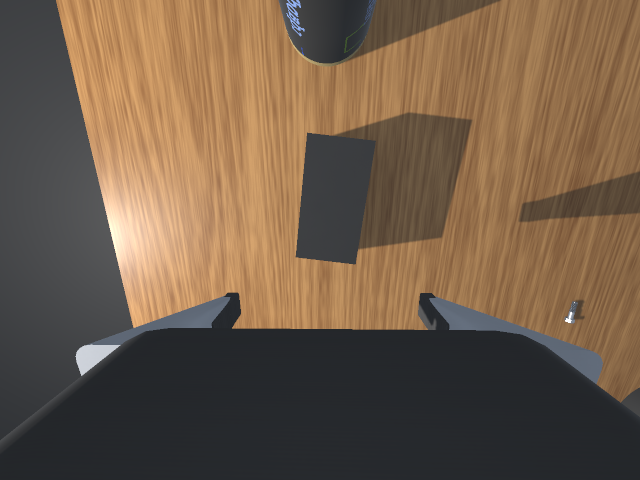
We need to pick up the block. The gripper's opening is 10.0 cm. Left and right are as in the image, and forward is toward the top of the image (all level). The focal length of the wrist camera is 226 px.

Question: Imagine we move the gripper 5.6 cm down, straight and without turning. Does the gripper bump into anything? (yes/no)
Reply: no

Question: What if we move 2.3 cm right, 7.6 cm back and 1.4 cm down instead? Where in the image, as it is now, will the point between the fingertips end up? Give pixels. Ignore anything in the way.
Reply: (360, 390)

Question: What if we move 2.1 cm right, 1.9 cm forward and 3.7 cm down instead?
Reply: (358, 252)

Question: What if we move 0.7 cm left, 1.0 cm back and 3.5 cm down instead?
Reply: (318, 290)

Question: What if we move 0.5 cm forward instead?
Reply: (328, 295)

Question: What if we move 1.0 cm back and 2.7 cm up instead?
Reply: (327, 354)

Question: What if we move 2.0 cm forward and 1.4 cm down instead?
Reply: (328, 261)

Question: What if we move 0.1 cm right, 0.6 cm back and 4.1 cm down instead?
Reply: (329, 282)

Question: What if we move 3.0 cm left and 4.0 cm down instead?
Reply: (286, 274)
